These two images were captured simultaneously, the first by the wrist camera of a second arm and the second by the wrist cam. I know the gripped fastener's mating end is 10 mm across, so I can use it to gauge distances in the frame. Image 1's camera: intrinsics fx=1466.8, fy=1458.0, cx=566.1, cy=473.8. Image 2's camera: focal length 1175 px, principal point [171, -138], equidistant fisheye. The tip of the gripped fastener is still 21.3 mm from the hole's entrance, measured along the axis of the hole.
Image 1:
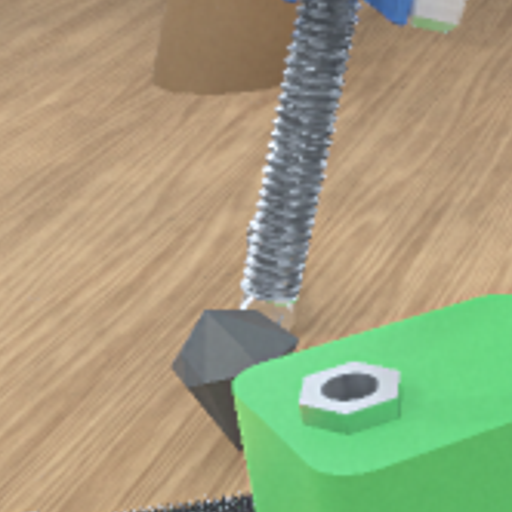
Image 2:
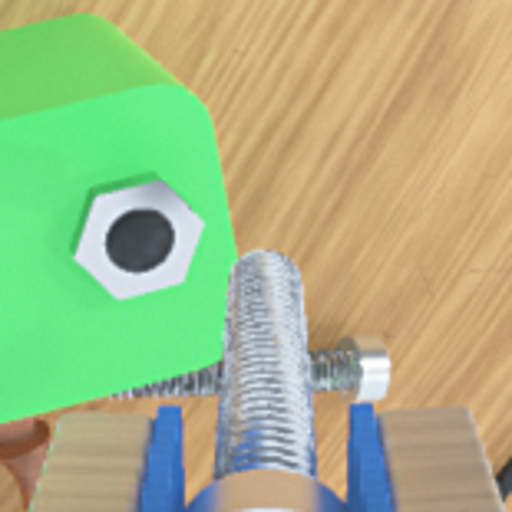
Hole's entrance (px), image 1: [350, 386]
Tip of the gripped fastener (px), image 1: [269, 293]
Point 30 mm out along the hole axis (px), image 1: [328, 230]
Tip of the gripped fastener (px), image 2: [264, 281]
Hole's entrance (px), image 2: [140, 240]
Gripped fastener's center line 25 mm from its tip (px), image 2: [265, 365]
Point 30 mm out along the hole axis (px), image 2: [198, 326]
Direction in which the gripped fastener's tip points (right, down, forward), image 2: [0.07, -0.05, 1.00]
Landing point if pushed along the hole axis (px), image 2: [216, 226]
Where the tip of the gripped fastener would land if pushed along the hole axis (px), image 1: [287, 403]
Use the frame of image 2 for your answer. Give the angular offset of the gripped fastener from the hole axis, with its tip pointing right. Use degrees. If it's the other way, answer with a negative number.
19
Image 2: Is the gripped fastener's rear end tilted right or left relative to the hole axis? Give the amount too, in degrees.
19° left
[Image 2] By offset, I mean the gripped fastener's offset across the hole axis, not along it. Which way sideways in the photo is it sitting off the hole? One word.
right
